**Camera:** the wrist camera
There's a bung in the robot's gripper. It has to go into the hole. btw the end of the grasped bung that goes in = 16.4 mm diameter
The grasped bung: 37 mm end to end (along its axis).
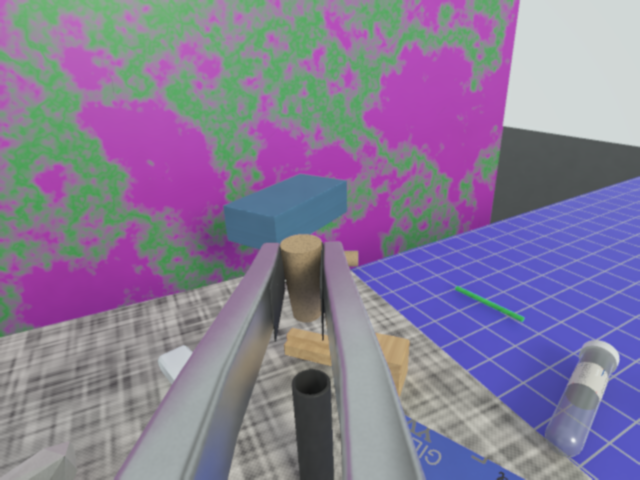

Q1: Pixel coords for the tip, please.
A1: (307, 313)
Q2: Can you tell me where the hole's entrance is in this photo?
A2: (311, 382)
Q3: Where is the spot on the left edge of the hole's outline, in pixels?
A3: (294, 383)
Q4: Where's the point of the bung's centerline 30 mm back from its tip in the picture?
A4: (302, 256)
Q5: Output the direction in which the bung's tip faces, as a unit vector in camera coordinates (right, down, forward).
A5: [0.06, 0.89, 0.44]
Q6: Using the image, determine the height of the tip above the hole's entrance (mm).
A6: 39.9 mm
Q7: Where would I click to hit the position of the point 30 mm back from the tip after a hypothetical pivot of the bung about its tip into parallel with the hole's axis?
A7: (303, 255)
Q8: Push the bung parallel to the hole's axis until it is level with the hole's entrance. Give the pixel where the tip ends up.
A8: (311, 380)
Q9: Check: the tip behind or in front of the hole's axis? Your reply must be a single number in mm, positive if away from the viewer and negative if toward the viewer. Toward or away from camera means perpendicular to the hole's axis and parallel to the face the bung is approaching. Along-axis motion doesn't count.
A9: 1.1
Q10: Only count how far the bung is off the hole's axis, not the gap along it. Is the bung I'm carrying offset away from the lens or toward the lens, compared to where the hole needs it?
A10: It's offset away from the lens.
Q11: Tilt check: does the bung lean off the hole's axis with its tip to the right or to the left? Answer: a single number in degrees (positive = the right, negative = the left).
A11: 1
